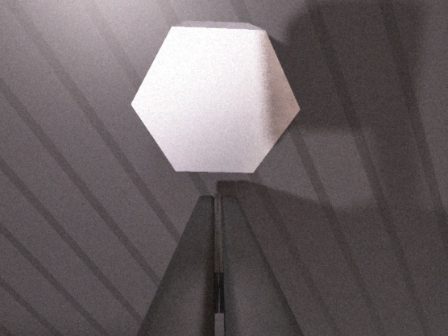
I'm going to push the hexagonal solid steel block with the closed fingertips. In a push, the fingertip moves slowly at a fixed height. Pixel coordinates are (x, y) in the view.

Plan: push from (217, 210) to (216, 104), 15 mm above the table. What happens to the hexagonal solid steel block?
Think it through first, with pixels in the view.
In the view, it goes mostly up.
The center of mass is at (216, 88).
The push's line passes through the center of mass.
Pushing up, through the center of mass, slides it with almost no turn.
Answer: It slides along with almost no turn.
